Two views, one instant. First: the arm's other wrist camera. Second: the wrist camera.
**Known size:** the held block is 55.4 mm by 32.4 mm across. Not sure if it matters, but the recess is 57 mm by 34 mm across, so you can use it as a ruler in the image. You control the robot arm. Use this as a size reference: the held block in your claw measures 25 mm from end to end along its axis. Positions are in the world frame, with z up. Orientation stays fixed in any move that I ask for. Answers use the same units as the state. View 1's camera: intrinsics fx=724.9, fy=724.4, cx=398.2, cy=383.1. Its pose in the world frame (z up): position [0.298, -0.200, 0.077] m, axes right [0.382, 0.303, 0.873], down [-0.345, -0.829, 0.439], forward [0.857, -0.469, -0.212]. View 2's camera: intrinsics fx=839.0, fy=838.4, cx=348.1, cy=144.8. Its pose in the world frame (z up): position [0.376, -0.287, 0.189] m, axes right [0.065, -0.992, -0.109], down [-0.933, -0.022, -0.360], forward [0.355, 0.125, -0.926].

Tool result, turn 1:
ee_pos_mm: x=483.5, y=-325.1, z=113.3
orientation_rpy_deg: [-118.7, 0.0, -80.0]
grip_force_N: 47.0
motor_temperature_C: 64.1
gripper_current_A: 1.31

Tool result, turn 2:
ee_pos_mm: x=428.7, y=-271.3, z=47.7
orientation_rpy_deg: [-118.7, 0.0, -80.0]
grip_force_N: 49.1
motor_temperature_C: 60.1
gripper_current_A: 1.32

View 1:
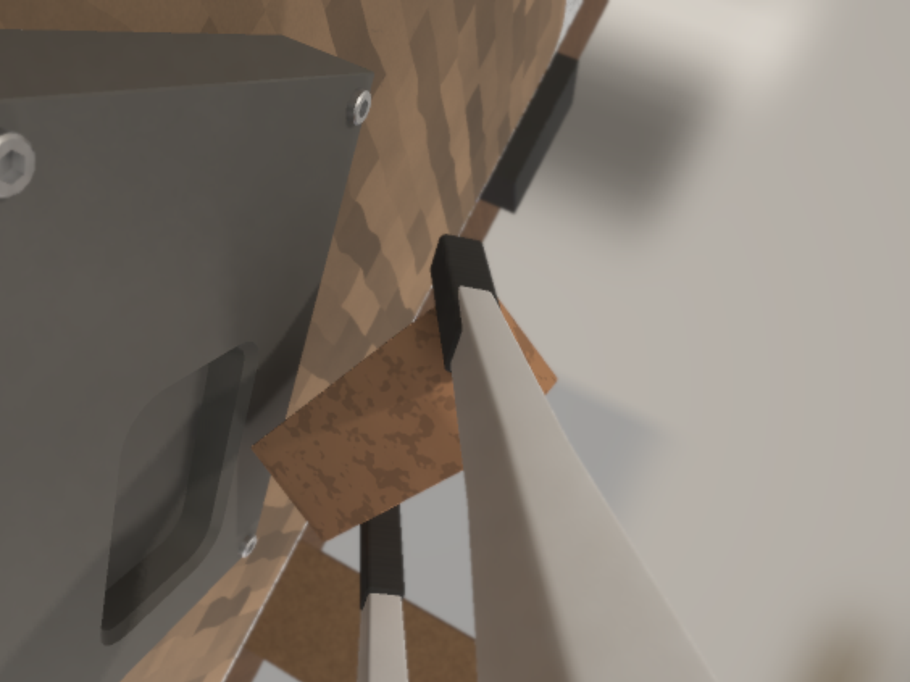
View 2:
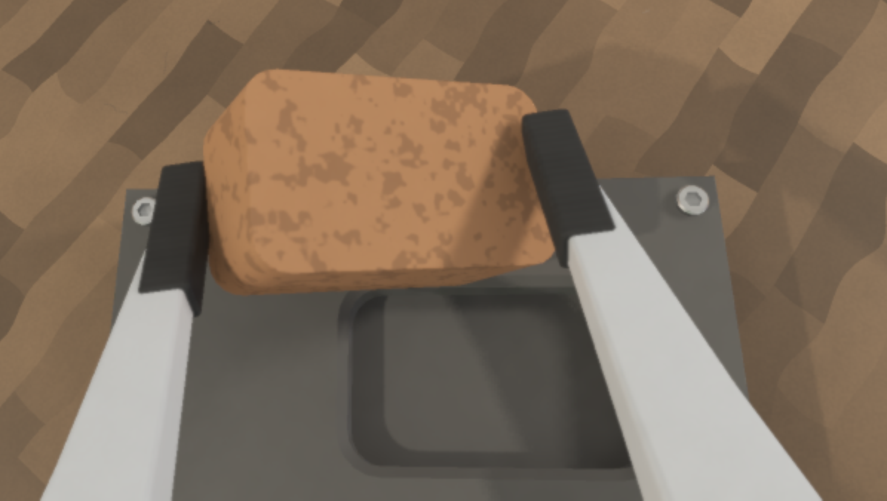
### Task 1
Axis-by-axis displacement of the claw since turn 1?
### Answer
x=-54.8, y=53.8, z=-65.6
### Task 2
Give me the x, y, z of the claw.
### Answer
x=428.7, y=-271.3, z=47.7
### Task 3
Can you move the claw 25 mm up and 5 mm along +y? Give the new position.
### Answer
x=428.7, y=-266.3, z=72.7
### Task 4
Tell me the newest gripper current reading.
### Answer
1.32 A
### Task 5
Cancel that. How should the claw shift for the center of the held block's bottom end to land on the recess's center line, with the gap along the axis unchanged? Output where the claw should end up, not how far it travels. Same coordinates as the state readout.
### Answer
x=400.9, y=-299.4, z=47.7
